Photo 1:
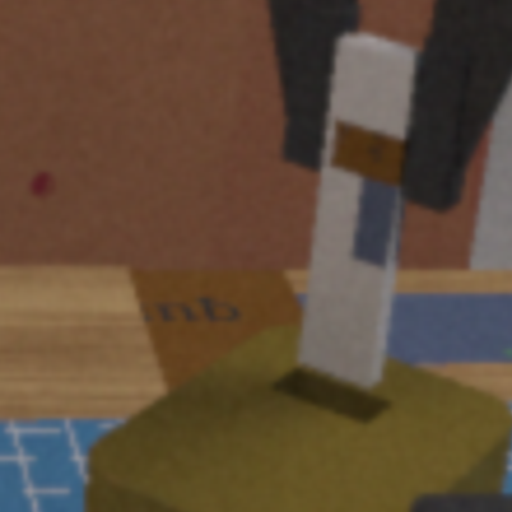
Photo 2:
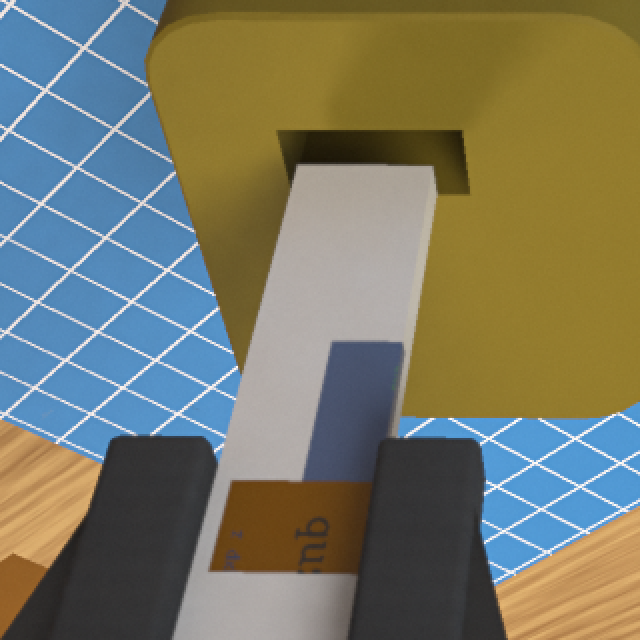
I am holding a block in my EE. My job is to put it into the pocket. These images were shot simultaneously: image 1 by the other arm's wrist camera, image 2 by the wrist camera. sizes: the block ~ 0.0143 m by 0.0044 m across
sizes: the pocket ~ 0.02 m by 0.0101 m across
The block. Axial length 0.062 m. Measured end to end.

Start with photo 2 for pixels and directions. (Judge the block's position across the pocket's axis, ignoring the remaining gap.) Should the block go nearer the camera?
No
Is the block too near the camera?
Yes
